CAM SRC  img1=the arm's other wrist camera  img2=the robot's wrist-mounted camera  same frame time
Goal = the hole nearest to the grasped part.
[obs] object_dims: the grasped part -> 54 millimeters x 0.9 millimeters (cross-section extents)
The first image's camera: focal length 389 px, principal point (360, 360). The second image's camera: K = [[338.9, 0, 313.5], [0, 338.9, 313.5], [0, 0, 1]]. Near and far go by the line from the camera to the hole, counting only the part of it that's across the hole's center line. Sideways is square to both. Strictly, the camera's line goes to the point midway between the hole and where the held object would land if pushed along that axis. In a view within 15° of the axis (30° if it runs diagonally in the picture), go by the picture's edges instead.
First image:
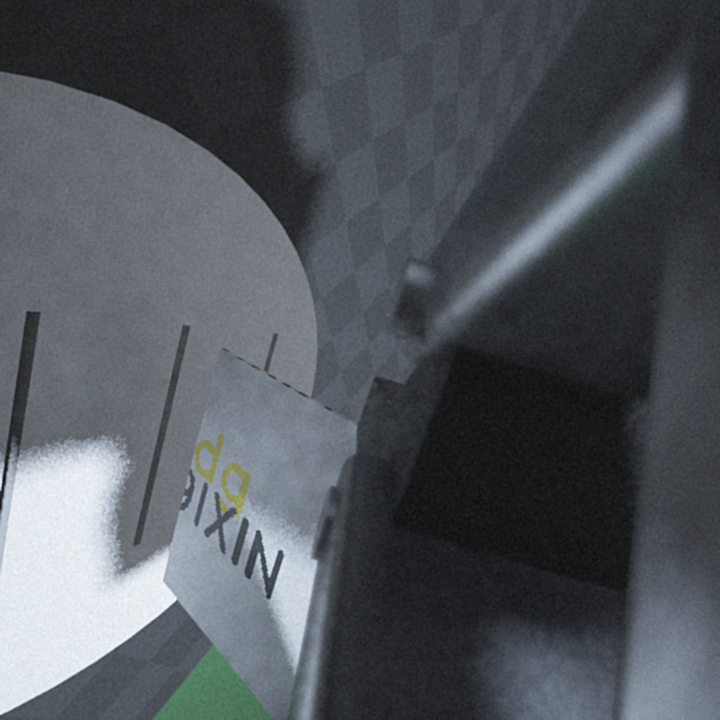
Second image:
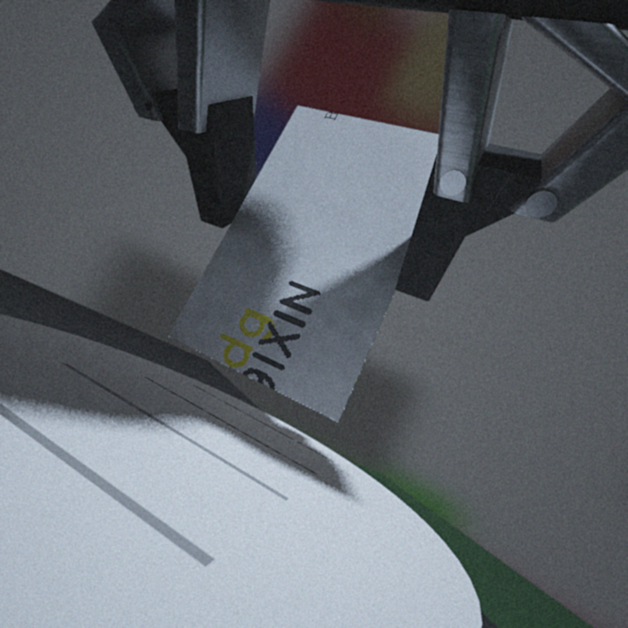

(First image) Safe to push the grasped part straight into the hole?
Yes. It's lined up and straight, so slide it straight in.
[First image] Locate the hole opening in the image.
(160, 442)
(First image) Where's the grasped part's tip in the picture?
(190, 470)
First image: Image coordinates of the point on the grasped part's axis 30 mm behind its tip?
(291, 561)
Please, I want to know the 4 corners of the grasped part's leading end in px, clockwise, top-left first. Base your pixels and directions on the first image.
(217, 354), (221, 354), (167, 573), (163, 574)
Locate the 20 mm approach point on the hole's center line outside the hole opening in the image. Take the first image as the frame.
(212, 489)
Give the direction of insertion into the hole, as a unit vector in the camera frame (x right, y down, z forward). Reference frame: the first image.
[-0.78, -0.36, 0.52]
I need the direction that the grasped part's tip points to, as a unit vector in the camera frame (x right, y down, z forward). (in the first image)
[-0.78, -0.36, 0.51]
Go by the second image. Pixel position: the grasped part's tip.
(245, 375)
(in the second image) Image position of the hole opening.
(223, 421)
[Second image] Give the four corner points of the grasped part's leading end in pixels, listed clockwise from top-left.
(171, 338), (173, 338), (333, 419), (332, 419)
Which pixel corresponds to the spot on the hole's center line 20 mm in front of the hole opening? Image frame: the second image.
(258, 350)
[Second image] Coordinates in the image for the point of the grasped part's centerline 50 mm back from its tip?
(325, 218)
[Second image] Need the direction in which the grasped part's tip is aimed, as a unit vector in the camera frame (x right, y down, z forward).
[-0.43, 0.89, -0.19]
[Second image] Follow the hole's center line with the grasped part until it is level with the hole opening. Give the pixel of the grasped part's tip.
(222, 421)
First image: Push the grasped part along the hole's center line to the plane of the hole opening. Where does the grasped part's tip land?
(159, 442)
